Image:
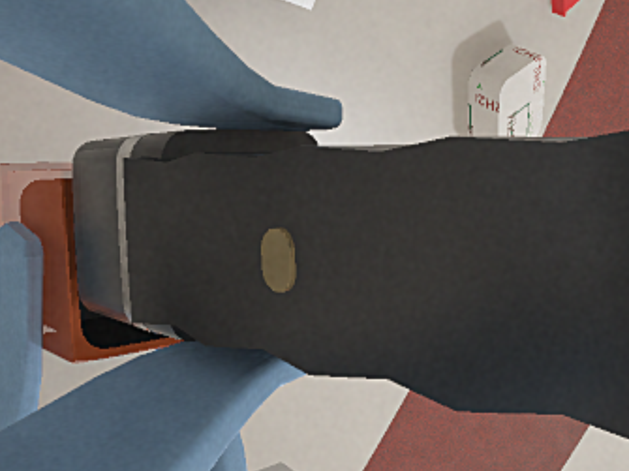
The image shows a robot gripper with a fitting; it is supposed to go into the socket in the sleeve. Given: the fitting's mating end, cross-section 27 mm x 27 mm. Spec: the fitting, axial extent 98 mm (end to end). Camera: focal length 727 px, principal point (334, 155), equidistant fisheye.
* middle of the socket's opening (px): (151, 259)
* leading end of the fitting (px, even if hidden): (145, 222)
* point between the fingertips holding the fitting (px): (298, 228)
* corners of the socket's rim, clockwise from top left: (71, 179), (214, 173), (222, 327), (83, 353)
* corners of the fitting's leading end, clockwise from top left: (71, 145), (206, 143), (212, 290), (80, 310)
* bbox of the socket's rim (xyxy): [71, 173, 222, 353]
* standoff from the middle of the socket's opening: 3.3 mm
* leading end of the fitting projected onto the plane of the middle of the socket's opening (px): (135, 222)
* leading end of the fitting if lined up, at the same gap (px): (160, 260)
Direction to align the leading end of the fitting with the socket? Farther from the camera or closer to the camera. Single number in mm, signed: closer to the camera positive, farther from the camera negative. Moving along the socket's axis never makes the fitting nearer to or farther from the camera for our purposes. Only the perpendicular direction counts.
-3.8
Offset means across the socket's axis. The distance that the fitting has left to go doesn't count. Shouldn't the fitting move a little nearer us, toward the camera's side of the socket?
No
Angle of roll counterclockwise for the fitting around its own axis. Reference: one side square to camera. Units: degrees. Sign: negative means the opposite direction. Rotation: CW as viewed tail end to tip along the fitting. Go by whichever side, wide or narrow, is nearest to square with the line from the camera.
8
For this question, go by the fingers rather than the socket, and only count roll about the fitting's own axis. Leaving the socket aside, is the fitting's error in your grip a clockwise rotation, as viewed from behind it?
No
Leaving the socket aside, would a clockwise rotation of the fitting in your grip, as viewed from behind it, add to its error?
No
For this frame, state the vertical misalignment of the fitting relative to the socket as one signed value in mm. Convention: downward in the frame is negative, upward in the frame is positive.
+5.9 mm
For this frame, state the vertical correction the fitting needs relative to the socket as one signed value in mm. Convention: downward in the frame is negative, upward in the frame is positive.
-5.9 mm
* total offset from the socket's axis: 7.0 mm
